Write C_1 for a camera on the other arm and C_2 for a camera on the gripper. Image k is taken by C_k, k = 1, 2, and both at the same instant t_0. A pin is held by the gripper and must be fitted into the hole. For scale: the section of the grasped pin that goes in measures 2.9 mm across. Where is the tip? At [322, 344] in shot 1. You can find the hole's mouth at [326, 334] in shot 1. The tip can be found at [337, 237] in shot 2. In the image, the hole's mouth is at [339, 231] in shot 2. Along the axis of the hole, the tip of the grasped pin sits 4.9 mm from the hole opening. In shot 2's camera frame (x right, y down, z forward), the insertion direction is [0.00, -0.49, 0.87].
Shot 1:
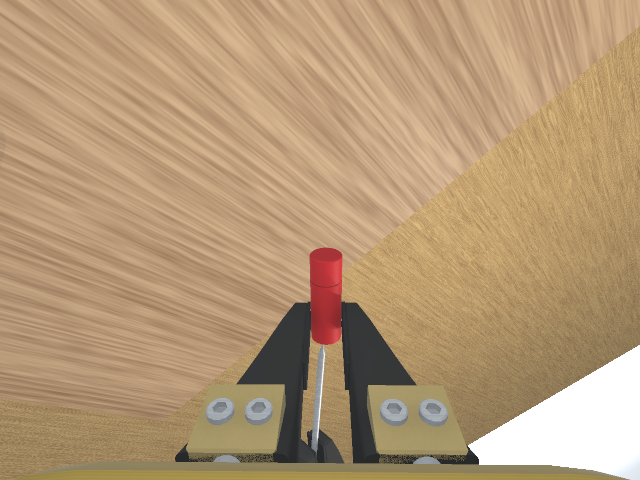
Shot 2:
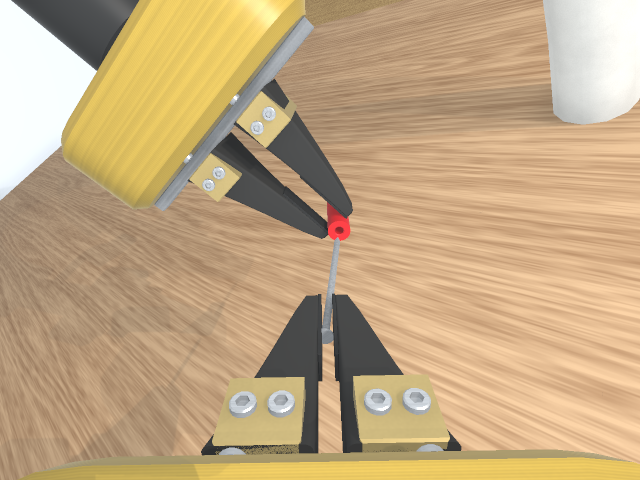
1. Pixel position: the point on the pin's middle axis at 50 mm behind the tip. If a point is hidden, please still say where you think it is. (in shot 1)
[315, 437]
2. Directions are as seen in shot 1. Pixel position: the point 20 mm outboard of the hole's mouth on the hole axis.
[326, 373]
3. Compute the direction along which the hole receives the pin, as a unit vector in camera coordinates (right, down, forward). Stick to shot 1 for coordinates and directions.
[-0.01, -0.91, -0.41]
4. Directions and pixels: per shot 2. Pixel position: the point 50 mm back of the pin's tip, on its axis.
[329, 298]
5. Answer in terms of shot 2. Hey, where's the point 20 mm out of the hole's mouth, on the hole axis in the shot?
[341, 250]
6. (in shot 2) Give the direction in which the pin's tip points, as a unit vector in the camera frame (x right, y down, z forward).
[0.10, -0.49, 0.87]
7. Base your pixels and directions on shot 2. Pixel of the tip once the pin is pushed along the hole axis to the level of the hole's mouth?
[337, 232]
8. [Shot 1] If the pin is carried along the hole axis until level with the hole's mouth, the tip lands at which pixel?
[322, 334]
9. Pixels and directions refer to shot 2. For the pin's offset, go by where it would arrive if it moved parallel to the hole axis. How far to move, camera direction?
0.9 mm toward the camera.
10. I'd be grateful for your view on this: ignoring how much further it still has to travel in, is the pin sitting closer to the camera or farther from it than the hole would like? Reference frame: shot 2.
farther
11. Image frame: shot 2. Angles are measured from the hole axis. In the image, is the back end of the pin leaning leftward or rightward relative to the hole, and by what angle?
Leftward, 6.0°
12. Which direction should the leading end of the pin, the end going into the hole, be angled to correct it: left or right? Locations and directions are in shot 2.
left
